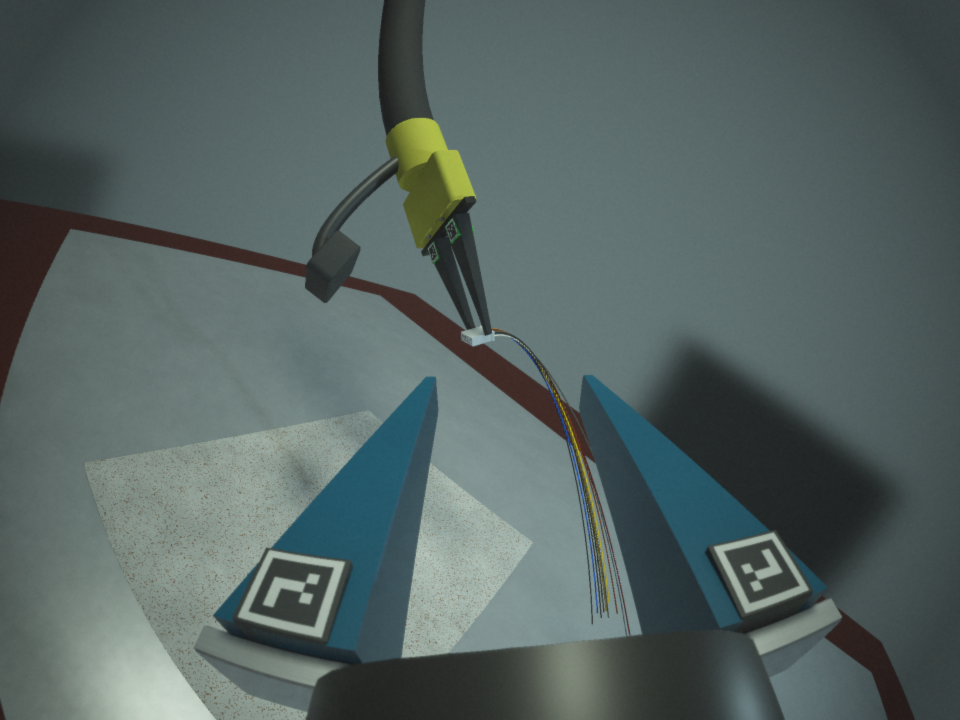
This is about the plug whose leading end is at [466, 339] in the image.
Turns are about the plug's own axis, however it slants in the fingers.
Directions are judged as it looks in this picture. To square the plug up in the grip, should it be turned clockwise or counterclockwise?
counterclockwise
